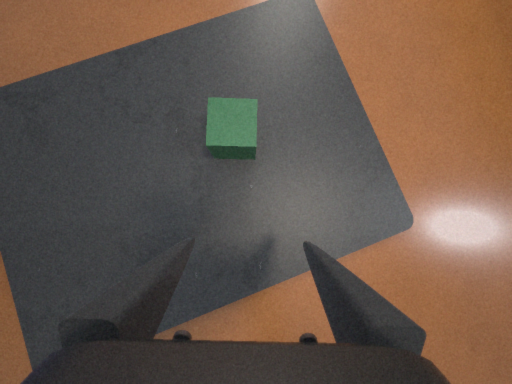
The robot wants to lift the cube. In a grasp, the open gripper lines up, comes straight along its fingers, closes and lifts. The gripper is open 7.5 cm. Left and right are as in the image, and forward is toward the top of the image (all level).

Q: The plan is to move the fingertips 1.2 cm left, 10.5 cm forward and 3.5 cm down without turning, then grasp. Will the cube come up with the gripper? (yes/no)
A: yes
